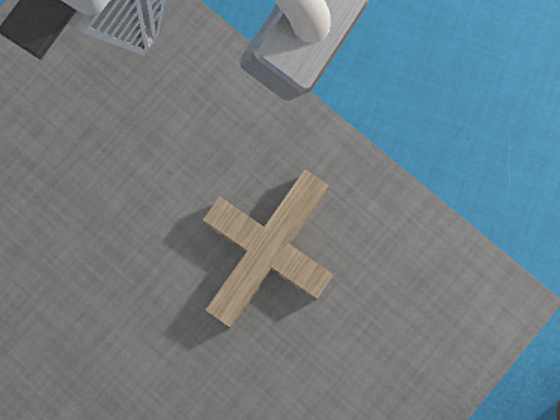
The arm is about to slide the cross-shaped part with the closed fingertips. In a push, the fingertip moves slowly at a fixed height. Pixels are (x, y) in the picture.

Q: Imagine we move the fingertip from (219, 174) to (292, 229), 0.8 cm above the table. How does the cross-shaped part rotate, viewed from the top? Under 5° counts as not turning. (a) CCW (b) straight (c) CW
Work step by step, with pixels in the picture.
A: In the picture, it goes mostly right.
The center of mass is at (267, 248).
The push's line passes above the center of mass.
Pushing right, above the center of mass, turns it clockwise.
Answer: c
